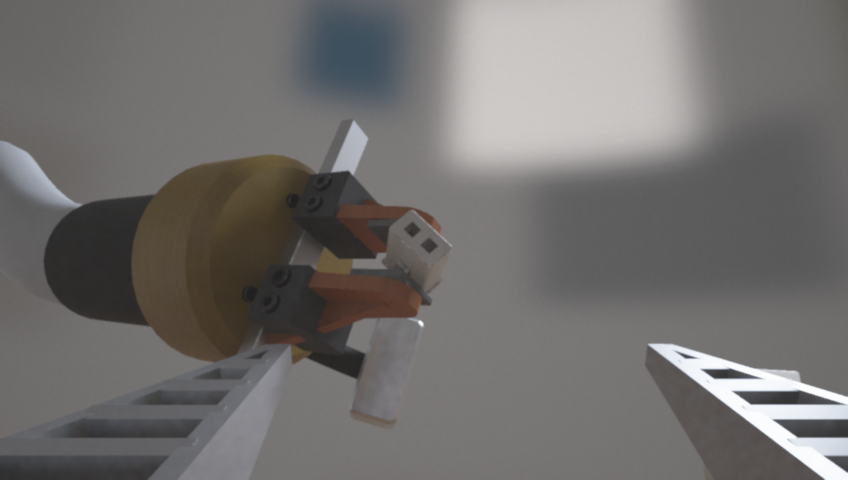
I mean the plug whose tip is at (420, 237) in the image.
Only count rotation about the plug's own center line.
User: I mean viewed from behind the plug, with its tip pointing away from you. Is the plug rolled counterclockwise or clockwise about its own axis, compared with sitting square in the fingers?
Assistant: counterclockwise
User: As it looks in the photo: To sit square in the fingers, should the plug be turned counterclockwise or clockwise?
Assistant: counterclockwise
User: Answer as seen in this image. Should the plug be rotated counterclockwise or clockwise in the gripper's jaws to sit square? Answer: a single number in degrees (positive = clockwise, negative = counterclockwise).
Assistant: -29.4
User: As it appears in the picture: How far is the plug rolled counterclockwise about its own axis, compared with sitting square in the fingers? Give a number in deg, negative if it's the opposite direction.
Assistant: -29.4
